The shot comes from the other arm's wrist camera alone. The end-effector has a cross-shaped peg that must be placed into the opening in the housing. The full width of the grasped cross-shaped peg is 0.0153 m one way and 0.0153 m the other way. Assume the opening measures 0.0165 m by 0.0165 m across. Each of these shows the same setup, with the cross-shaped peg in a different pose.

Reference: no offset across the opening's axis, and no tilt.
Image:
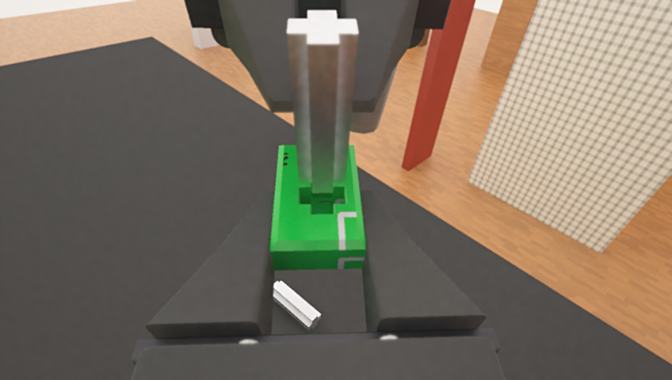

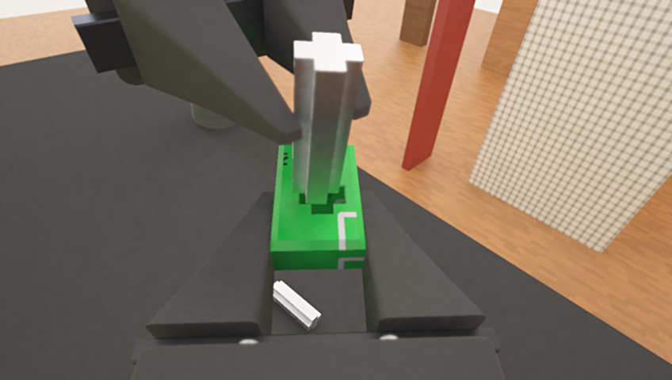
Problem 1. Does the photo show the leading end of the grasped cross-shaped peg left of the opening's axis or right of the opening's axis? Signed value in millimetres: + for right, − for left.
-2.4

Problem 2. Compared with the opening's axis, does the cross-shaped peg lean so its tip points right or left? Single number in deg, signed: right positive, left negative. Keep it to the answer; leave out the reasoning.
-4

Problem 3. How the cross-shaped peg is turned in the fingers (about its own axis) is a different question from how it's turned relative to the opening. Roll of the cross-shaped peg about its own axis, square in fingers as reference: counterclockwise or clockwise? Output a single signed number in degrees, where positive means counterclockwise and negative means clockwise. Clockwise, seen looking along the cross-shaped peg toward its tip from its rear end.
-28

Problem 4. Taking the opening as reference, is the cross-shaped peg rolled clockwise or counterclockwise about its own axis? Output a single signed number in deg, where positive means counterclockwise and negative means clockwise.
+2

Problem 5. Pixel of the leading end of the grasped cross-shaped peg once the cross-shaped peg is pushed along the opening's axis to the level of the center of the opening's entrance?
[315, 196]

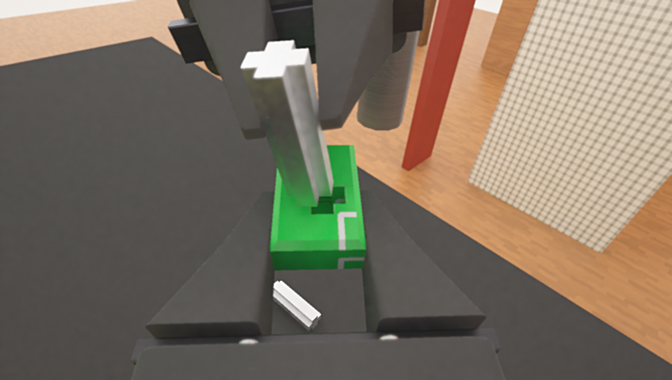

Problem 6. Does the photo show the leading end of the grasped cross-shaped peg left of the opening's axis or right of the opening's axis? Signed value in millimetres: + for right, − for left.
-3.9

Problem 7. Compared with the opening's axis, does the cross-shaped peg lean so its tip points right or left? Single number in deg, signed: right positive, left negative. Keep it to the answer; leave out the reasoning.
+9

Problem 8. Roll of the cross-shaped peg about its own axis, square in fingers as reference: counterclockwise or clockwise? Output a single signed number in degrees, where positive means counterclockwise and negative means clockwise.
-8

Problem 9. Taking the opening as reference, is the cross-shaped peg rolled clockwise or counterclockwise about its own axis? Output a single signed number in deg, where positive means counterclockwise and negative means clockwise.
-8

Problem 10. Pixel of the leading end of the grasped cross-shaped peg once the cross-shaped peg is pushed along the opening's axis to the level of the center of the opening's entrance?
[310, 194]

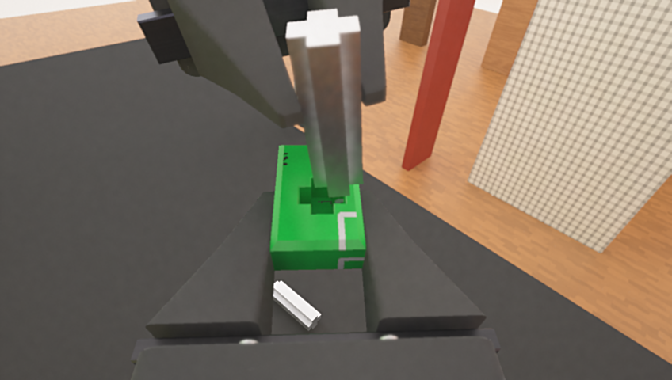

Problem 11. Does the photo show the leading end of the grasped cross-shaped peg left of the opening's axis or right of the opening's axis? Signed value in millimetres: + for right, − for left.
+5.4

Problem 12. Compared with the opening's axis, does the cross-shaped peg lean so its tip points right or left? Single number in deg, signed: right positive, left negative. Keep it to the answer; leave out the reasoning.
+6

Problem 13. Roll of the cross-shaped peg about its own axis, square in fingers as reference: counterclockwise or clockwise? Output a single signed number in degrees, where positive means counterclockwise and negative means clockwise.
-15

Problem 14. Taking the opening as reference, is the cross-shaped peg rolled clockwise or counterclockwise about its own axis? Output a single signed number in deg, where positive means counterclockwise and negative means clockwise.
-1

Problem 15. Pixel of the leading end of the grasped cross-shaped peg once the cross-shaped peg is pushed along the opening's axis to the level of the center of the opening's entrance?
[337, 200]

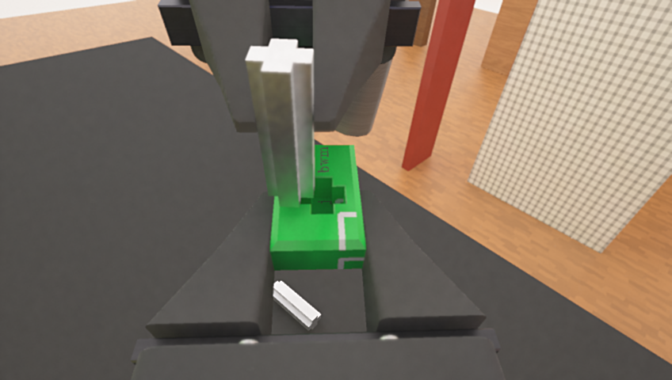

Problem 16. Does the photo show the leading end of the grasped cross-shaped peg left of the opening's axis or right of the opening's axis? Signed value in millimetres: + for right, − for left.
-10.4

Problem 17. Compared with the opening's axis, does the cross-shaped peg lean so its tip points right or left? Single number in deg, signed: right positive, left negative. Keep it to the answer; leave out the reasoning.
-1

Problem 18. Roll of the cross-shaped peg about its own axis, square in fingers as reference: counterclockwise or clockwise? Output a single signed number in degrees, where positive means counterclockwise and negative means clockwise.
-4

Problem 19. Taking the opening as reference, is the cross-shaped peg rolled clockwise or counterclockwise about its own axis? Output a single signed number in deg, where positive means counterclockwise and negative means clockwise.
-4

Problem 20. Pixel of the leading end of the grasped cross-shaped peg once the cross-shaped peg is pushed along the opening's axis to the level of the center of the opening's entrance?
[292, 194]

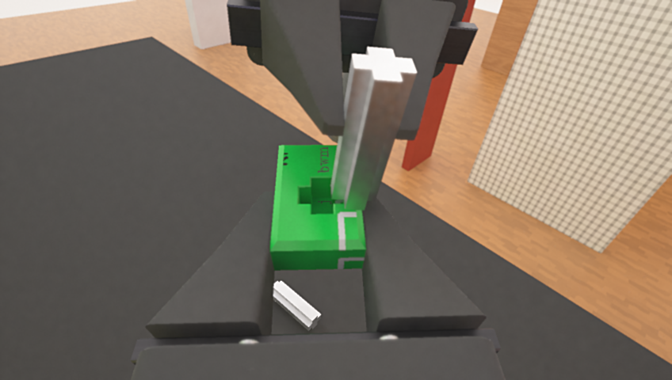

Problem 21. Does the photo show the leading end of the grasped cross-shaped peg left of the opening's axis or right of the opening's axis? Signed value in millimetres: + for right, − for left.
+10.8

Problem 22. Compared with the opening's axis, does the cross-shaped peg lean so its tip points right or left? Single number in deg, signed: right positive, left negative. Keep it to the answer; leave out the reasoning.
-5

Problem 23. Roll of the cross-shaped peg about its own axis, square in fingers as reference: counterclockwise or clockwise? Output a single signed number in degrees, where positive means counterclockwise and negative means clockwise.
0

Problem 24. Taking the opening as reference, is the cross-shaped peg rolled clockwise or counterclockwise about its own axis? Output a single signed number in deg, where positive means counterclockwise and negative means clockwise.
0

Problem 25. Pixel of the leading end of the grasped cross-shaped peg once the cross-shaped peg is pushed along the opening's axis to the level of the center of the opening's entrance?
[352, 194]

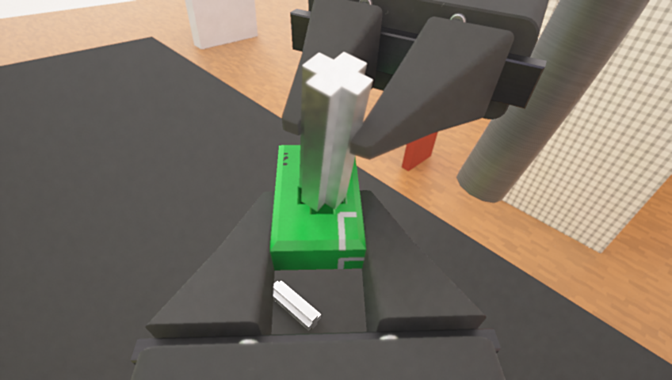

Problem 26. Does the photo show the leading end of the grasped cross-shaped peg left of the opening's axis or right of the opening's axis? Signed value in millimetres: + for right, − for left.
+0.1

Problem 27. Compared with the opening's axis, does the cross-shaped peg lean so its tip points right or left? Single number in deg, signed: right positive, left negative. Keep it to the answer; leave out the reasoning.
-4

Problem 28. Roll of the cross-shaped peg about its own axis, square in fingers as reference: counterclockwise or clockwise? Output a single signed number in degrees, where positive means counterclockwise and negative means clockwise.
-6

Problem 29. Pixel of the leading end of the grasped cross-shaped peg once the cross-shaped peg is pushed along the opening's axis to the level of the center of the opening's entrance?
[322, 195]

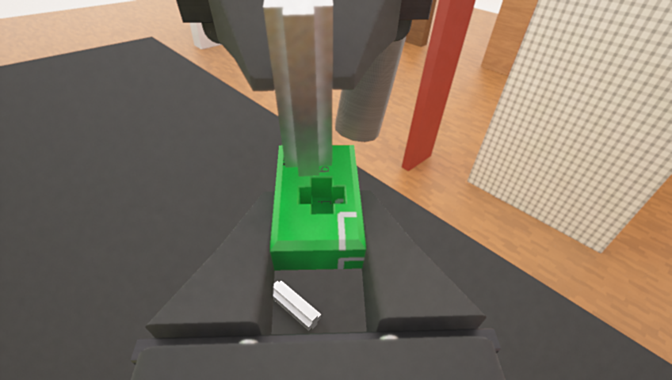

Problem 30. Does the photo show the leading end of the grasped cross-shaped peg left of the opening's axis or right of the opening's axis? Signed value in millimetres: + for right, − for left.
-4.4

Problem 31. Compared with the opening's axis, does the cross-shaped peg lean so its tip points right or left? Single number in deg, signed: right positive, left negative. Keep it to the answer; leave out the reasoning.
+1

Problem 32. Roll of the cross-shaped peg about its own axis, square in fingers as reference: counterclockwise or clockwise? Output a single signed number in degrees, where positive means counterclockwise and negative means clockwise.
+1

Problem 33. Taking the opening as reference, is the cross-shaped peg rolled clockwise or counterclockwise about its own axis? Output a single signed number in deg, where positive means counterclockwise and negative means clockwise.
+1

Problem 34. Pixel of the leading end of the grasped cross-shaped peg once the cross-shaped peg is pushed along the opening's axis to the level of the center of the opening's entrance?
[309, 184]
